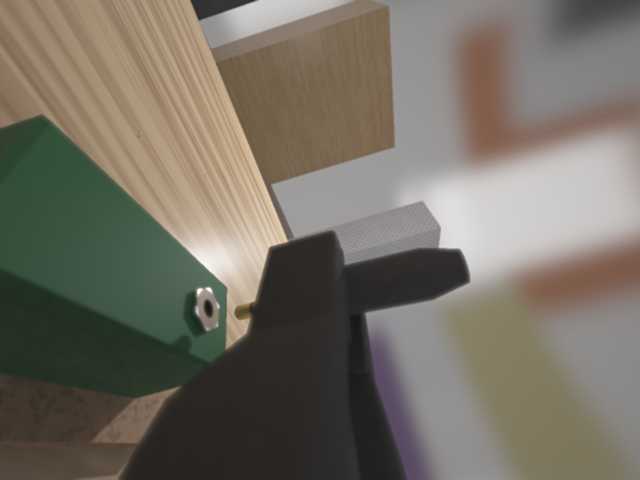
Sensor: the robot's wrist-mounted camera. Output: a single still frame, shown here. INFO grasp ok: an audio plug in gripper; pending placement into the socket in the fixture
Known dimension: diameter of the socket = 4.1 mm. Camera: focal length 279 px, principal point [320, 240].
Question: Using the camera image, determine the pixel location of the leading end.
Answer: [237, 313]
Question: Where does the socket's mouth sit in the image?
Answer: [208, 308]
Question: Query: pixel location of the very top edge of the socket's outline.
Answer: [206, 299]
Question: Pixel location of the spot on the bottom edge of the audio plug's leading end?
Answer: [238, 318]
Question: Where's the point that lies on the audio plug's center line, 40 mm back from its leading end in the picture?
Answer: [411, 276]
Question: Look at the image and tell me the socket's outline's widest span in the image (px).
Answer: 19 px
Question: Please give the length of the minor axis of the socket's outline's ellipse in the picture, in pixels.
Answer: 9 px
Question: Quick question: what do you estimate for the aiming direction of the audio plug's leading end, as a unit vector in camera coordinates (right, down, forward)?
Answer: [-0.94, 0.25, 0.24]
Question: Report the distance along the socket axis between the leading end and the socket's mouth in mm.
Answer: 4.4 mm
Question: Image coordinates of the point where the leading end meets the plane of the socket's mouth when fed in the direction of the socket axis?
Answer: [219, 318]
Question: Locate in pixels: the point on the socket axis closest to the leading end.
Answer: [227, 303]
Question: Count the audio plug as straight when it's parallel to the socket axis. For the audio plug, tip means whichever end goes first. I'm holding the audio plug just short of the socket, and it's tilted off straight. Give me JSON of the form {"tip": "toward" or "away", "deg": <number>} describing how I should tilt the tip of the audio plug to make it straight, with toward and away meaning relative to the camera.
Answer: {"tip": "toward", "deg": 10}
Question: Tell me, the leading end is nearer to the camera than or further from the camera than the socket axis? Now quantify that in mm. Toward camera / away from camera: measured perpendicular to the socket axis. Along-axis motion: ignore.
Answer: Further, 4.3 mm
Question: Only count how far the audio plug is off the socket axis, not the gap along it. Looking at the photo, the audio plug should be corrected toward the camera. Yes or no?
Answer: Yes
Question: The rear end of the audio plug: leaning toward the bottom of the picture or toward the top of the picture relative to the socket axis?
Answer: Down
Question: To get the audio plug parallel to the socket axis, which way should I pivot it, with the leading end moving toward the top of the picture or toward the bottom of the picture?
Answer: Down
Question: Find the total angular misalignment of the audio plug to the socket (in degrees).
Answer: 11°
